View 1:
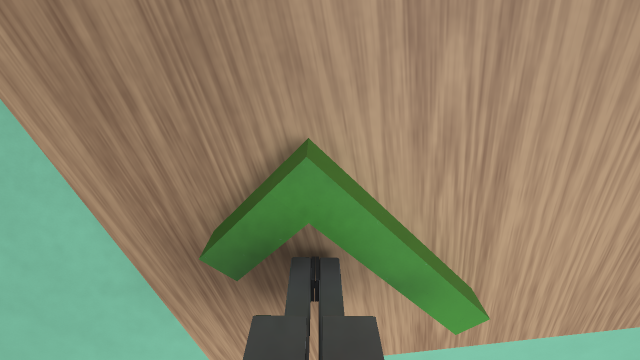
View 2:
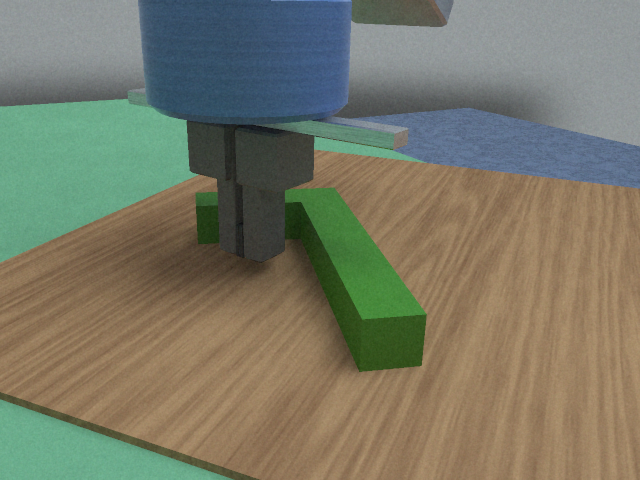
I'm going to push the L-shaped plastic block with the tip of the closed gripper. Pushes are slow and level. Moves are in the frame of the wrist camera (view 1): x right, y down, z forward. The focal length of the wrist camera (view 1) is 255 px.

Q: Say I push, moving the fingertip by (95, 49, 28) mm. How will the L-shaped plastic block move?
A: It slides along with almost no turn.
